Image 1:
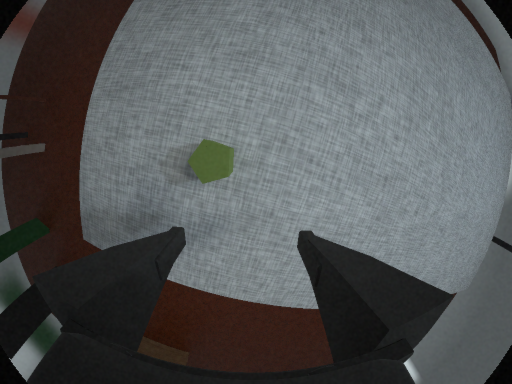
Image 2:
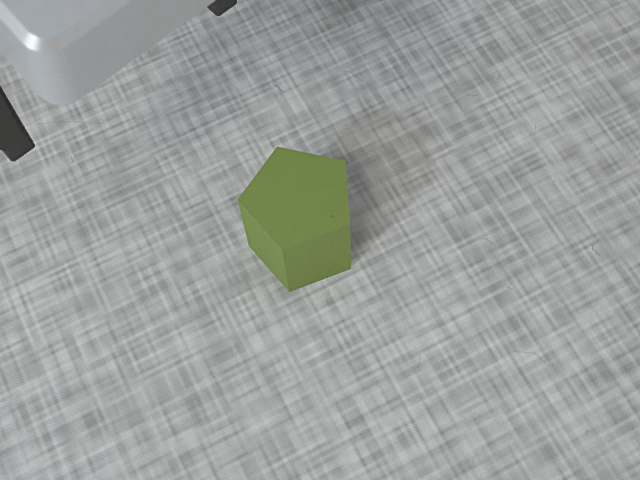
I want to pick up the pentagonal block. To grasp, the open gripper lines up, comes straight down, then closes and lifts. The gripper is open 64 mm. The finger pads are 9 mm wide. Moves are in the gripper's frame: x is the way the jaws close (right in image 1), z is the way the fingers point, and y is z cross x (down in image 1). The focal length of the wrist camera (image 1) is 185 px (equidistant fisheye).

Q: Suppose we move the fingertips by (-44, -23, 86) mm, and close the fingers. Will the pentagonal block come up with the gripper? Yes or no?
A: Yes
